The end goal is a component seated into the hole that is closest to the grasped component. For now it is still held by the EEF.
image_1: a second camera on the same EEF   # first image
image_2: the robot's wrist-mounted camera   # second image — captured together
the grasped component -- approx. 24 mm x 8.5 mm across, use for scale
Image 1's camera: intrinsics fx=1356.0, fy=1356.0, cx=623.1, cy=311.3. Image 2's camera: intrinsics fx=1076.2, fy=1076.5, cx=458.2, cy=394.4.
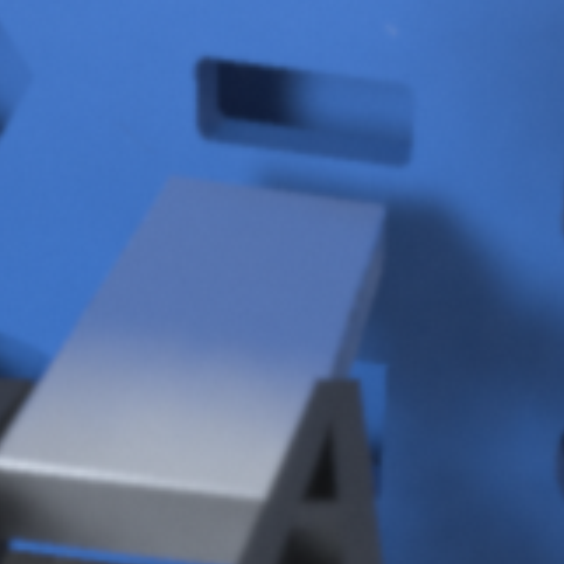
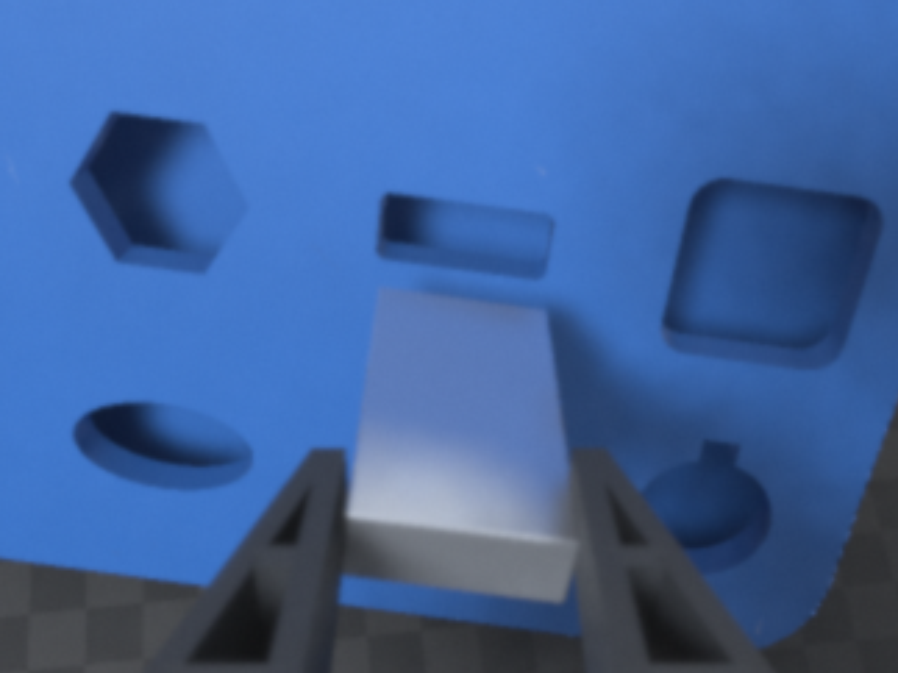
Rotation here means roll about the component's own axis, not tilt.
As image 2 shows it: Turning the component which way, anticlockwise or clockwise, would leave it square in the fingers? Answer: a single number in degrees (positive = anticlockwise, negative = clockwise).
9

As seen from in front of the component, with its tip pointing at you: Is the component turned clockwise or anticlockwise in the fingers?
anticlockwise

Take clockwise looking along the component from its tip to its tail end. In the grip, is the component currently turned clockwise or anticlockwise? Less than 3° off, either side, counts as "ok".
anticlockwise
